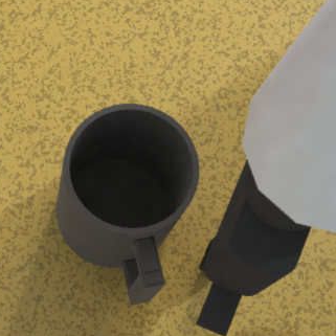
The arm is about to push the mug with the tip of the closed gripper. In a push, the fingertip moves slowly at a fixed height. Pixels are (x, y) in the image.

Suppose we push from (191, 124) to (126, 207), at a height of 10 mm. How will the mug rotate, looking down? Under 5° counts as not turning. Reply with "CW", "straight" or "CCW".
straight
